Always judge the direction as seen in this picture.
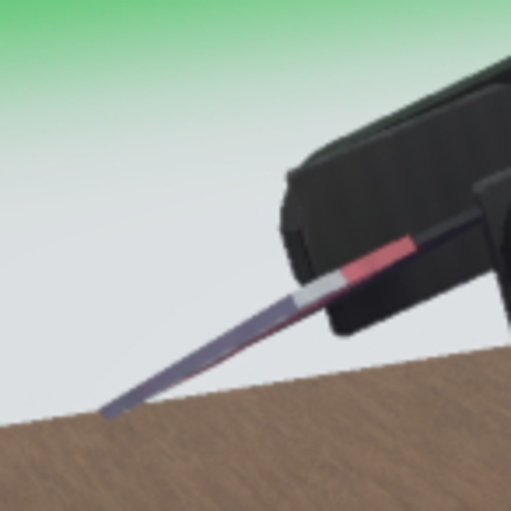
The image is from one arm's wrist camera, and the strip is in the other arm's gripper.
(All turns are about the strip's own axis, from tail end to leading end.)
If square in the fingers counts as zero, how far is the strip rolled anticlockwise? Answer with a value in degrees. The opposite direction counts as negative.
19
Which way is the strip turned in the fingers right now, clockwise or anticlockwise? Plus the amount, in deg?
Anticlockwise, 19 degrees
